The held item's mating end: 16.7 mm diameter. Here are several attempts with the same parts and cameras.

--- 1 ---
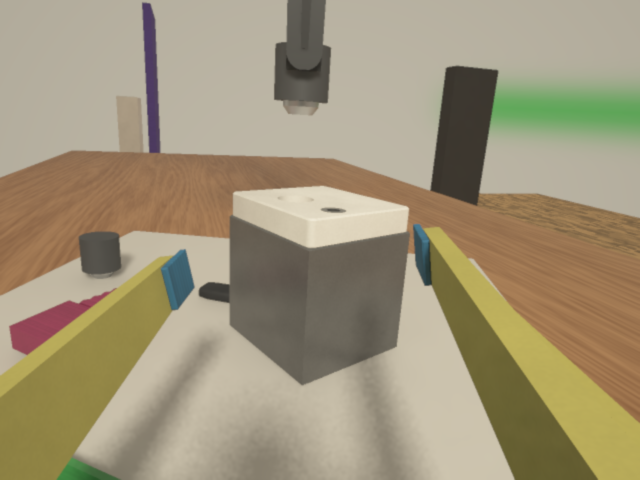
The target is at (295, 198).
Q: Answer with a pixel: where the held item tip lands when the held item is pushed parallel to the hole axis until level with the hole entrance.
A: (296, 199)

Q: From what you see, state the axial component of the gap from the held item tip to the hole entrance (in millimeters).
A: 40.4 mm

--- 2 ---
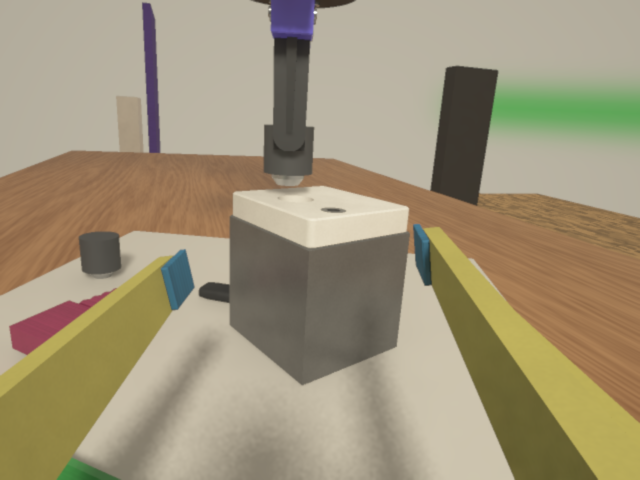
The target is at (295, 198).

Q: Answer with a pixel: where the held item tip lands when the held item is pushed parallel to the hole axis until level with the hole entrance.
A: (287, 194)

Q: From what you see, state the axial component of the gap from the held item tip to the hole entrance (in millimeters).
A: 5.4 mm

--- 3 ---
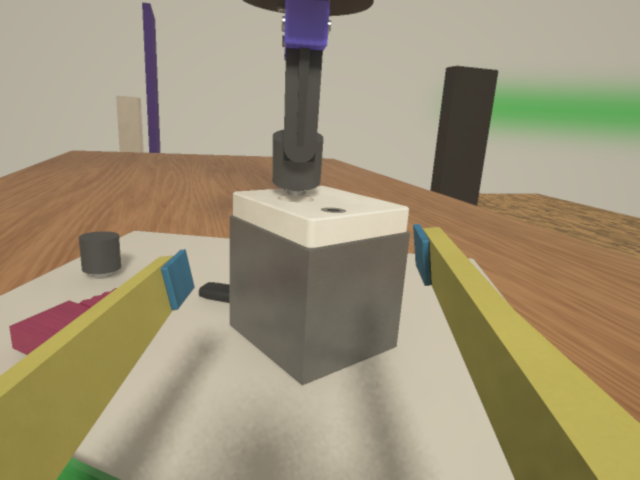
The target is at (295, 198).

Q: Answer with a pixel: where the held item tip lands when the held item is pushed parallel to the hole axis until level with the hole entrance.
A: (295, 194)

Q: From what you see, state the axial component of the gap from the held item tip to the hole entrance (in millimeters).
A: 1.7 mm

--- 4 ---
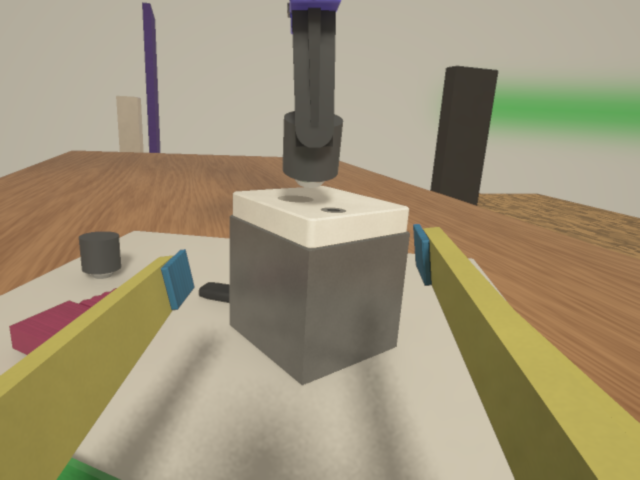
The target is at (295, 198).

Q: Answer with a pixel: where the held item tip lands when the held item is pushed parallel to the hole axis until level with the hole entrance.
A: (308, 205)

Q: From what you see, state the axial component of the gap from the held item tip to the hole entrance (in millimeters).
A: 10.9 mm

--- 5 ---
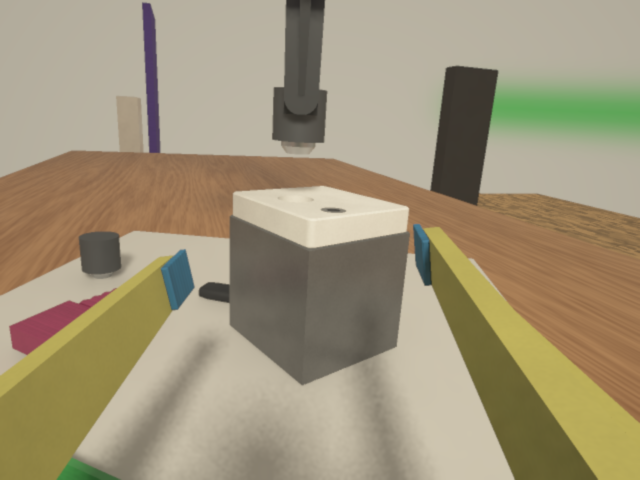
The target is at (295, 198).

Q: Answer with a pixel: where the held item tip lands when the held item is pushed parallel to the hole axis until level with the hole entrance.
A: (295, 198)

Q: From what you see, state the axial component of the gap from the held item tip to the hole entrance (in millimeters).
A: 22.3 mm

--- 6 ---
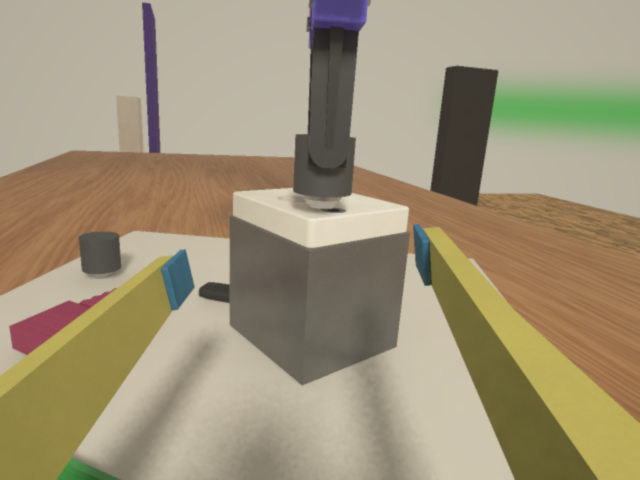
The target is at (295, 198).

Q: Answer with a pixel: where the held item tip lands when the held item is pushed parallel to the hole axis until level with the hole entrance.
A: (321, 212)

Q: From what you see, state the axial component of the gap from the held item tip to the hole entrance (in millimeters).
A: 3.0 mm

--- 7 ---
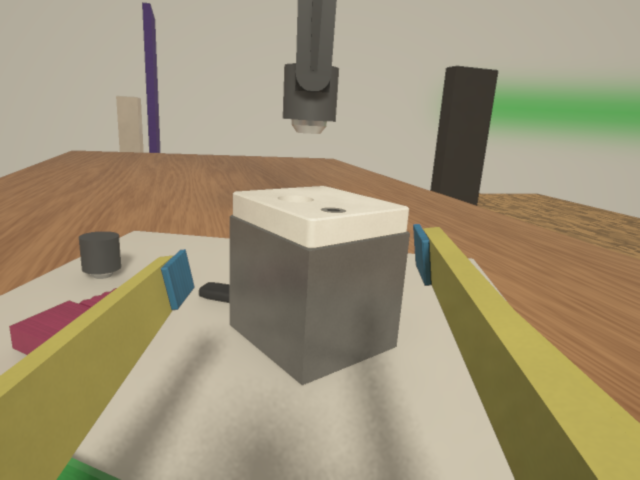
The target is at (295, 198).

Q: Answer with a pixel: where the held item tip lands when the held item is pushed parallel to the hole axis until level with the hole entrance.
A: (305, 200)

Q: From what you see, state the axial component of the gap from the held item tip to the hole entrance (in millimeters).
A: 32.3 mm

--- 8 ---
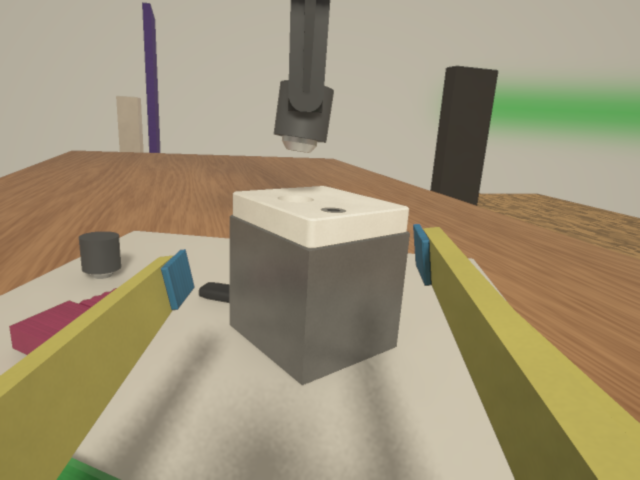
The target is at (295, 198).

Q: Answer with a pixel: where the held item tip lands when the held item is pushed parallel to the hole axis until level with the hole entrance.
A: (296, 200)

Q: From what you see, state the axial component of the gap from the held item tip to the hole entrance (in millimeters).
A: 23.8 mm
